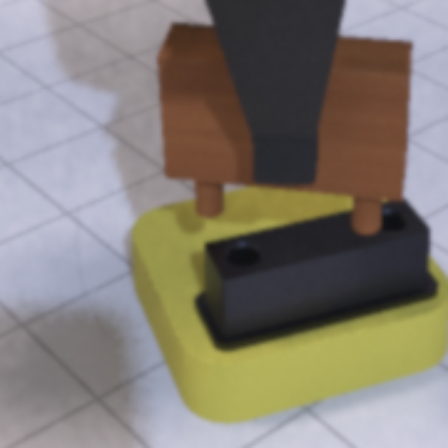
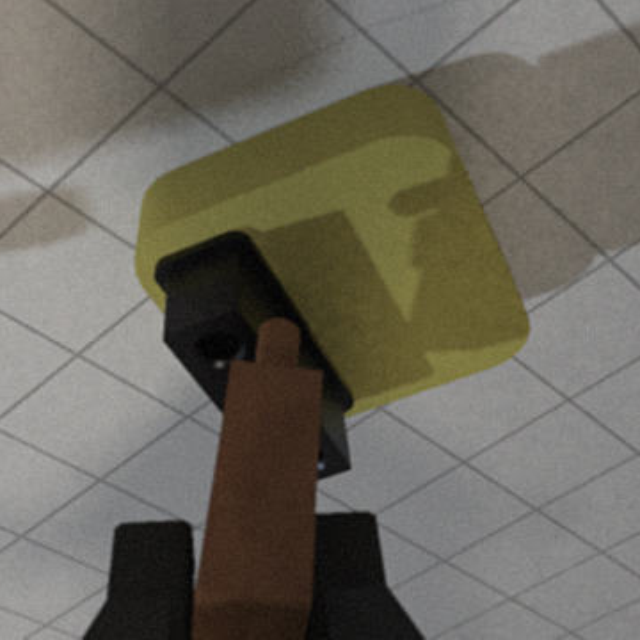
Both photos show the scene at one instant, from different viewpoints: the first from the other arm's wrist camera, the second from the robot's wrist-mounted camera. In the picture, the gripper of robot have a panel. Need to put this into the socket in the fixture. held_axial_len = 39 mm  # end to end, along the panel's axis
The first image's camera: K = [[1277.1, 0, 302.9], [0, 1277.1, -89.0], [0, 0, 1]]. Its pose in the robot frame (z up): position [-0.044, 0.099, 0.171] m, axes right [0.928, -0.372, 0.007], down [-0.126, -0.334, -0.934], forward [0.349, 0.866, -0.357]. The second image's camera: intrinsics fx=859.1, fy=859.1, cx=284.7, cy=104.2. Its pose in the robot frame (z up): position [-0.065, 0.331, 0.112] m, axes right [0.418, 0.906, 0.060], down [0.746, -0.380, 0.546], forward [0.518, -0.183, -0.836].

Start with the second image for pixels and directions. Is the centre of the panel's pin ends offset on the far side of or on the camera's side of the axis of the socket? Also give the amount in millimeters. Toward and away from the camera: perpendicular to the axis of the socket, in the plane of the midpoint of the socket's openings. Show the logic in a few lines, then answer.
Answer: The second image: leading end at [270, 399], socket at [263, 408]
The first image: leading end at [287, 218], socket at [318, 236]
Let g be the gap along the axis, d the offset away from the second image's camera, and s the offset to the right in the second image
s ≈ 1.1 mm
In the second image it looks -1.1 mm out along the axis: 0.79 g + 0.61 d = -1.1
In the first image it looks -5.9 mm across the axis (right is positive): 1.0 d + 0.01 s = -5.9
Solving: g = 3.2 mm, d = -5.9 mm
Answer: Camera's side, 5.9 mm
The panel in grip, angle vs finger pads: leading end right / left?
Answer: Right
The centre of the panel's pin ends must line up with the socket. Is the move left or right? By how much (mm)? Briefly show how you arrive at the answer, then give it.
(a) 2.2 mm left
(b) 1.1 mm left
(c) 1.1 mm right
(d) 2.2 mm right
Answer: Leading end at [270, 399], socket at [263, 408]
Gap along the axis ≈ 3.1 mm
Pushed straight in, it lands at [269, 382]
Its miss has a component of 7.2 px right
Scale that way ≈ 6.69 px/mm
Offset = 7.2 / 6.69 = 1.1 mm
Answer: b
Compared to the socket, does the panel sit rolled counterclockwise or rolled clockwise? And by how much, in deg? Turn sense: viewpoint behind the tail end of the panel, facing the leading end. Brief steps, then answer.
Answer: Across its leading end, its midline runs from [252, 397] to [288, 402]
Matched to the socket, that would run from [254, 403] to [287, 395]
So it's rolled about 30° clockwise
Answer: Clockwise, 30 degrees
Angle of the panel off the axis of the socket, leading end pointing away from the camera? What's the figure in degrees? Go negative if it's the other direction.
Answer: 0
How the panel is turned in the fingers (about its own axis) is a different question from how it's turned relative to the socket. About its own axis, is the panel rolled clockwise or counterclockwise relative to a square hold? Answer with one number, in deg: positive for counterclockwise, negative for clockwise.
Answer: -5
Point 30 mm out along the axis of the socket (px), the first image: [320, 96]
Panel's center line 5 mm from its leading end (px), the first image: [287, 198]
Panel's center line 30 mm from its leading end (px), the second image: [247, 615]
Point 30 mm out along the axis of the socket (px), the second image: [273, 614]
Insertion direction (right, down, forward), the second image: [-0.06, -0.55, 0.84]
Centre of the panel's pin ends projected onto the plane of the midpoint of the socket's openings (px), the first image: [287, 232]
